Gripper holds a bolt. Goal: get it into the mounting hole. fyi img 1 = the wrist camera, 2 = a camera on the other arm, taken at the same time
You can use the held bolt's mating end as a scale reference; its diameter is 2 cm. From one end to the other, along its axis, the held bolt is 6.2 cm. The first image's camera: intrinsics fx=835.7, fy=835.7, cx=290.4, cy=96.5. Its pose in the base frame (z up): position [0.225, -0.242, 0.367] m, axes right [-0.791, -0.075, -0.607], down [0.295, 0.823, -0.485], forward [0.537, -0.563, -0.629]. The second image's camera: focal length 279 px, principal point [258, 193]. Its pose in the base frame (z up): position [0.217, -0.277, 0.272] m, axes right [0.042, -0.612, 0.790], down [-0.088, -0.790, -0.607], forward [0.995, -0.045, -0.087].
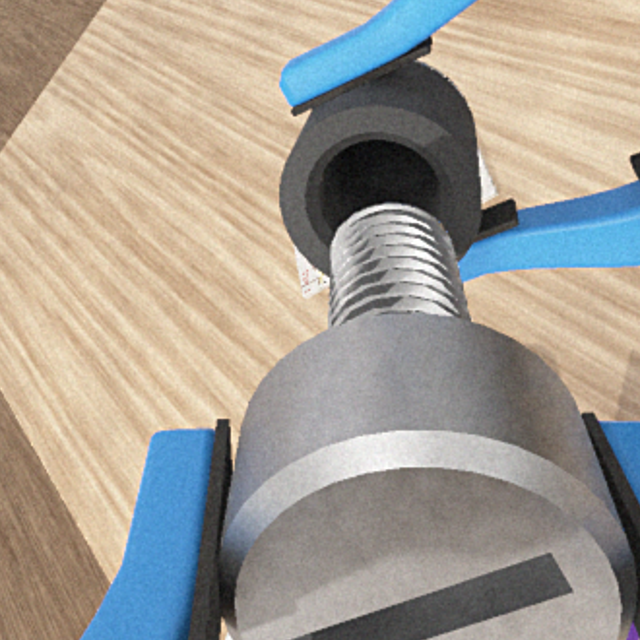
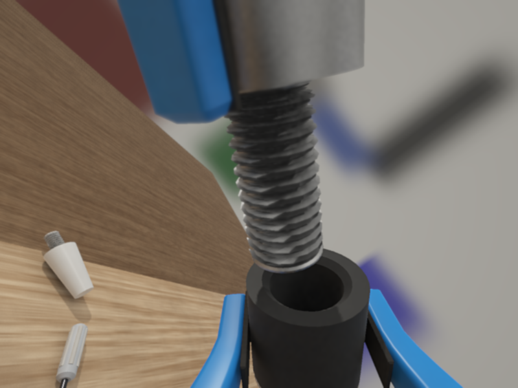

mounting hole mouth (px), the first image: [378, 202]
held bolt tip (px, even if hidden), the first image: [392, 255]
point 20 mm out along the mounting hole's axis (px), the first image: [367, 258]
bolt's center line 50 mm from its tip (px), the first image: [414, 509]
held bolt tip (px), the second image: [286, 250]
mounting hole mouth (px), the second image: [305, 278]
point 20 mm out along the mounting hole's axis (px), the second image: [306, 214]
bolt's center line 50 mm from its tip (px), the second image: [260, 42]
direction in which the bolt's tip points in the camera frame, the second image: [0.15, 0.89, 0.42]
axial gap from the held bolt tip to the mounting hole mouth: 10.0 mm
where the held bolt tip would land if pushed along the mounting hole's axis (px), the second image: [287, 280]
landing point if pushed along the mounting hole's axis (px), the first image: [395, 227]
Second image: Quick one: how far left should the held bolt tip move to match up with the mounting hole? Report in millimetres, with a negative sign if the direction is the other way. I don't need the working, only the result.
-5.3
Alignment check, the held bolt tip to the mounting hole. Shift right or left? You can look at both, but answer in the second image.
right
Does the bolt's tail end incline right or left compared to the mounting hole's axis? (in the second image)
left
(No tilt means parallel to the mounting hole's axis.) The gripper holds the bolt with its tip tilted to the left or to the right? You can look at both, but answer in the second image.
The tip is tilted to the right.
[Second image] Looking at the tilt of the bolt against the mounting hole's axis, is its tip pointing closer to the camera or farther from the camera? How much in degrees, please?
farther, 5 degrees
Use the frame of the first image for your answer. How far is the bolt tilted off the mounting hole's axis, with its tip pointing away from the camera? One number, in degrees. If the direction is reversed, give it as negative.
-2
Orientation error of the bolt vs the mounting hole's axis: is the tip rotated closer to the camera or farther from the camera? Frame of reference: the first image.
closer
